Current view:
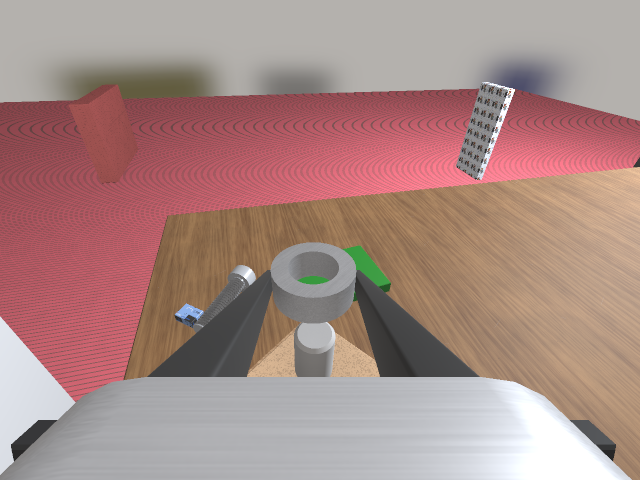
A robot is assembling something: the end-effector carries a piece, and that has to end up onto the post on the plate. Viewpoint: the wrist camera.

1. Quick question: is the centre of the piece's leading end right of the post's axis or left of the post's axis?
left

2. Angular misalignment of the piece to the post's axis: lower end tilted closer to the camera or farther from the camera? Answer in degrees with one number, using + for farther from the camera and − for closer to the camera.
-2

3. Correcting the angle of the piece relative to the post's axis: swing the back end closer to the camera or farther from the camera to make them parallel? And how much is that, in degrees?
closer, 2°

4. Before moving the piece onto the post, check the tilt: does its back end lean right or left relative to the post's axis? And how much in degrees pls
left, 1°

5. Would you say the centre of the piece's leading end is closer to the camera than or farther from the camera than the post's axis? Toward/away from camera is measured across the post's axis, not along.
farther

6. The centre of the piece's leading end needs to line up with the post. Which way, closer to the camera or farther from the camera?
closer
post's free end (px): (314, 333)
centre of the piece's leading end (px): (313, 292)
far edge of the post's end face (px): (315, 319)
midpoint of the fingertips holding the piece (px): (313, 275)
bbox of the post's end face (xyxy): [297, 319, 332, 348]
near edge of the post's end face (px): (314, 348)
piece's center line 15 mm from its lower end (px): (313, 270)
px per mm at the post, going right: 1.8
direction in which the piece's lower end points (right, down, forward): [0.00, 0.84, 0.55]
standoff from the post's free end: 0.0284 m
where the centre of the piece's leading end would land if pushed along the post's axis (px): (312, 326)
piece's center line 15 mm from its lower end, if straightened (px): (314, 270)
